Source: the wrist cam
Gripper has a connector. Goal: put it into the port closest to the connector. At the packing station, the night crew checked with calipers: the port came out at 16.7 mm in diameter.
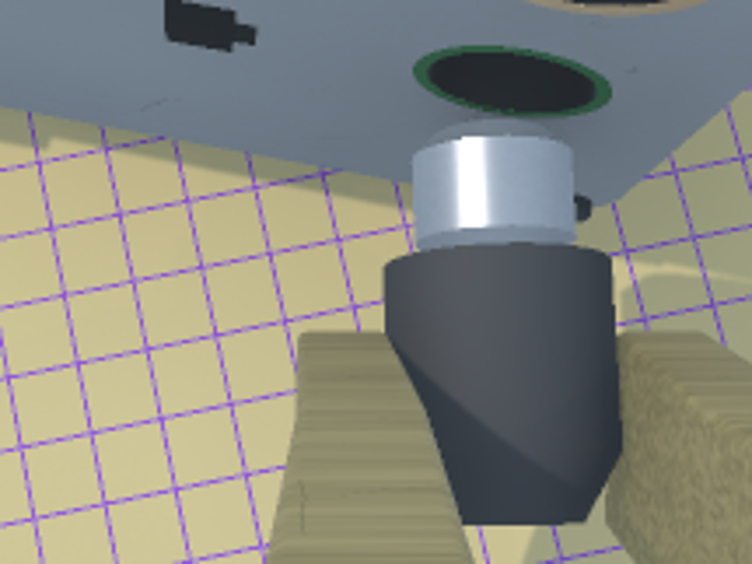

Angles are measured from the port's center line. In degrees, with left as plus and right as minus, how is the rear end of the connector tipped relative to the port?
-11°
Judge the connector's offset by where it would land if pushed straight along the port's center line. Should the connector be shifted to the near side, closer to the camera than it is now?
Yes
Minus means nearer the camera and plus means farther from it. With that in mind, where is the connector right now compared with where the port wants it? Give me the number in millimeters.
+9.2 mm
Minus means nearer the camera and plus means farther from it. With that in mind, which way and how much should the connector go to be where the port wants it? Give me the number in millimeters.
-9.2 mm
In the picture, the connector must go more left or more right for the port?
More right
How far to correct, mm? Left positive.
-1.3 mm
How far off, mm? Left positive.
1.3 mm
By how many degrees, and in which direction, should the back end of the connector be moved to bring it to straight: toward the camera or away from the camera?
2°, toward the camera
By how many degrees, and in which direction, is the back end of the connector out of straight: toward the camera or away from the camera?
2°, away from the camera
